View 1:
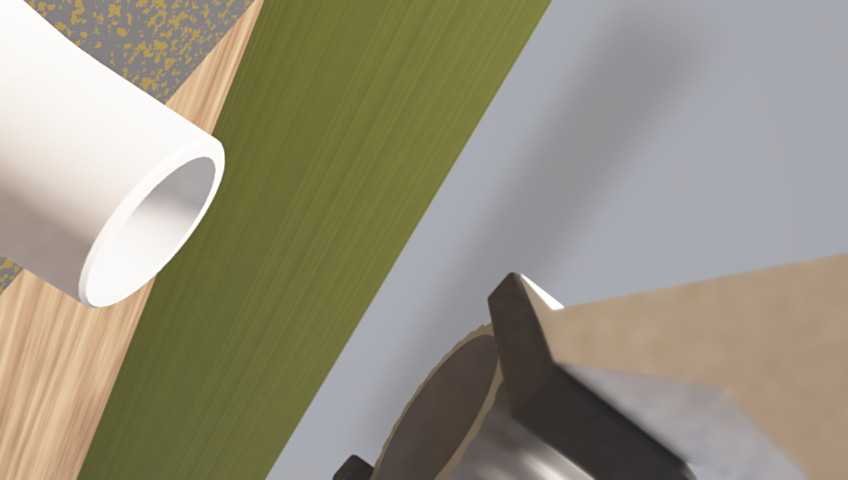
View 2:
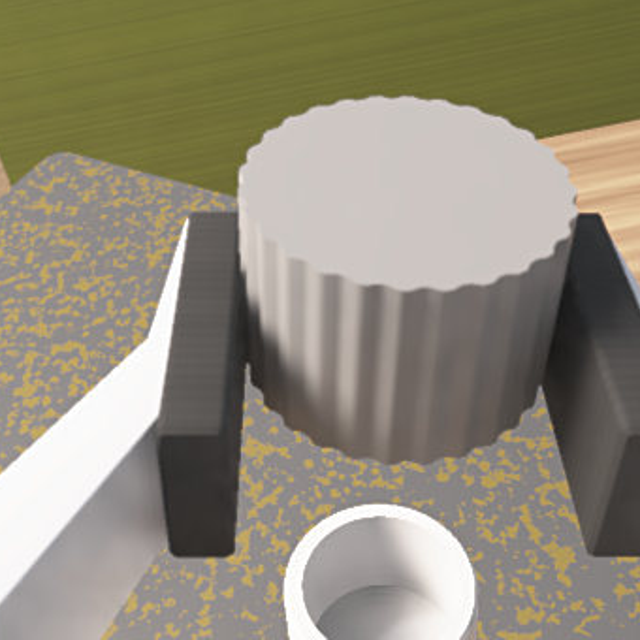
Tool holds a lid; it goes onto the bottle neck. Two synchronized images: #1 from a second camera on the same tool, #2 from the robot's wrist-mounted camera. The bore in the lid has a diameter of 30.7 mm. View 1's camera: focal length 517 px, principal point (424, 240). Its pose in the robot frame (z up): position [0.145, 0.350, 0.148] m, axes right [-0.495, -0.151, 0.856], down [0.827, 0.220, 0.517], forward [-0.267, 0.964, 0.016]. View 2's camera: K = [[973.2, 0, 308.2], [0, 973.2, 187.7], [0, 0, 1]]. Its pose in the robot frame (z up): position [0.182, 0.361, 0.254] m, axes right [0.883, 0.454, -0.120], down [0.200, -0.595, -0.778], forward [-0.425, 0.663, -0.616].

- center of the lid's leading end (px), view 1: (434, 416)
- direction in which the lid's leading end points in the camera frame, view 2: [-0.01, 0.82, 0.58]

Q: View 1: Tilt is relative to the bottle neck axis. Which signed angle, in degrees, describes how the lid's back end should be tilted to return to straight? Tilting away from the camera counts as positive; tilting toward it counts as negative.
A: -1.6°

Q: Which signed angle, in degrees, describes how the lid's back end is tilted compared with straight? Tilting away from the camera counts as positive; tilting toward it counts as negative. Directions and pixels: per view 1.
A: +1.6°
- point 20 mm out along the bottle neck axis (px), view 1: (279, 298)

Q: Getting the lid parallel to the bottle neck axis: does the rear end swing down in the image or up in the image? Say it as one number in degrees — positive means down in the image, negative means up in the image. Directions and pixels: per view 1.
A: -3.8
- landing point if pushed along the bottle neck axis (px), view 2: (397, 585)
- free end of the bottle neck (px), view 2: (380, 583)
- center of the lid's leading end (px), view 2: (392, 345)
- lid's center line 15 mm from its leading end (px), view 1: (509, 470)
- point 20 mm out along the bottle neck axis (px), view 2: (377, 498)

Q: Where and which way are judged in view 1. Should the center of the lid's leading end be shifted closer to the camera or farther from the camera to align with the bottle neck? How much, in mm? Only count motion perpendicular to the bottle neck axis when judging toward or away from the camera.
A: closer, 0.6 mm
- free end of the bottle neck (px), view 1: (163, 224)
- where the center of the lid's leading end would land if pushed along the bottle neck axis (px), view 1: (153, 239)

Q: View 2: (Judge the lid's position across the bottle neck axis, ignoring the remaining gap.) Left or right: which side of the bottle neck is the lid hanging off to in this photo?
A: right
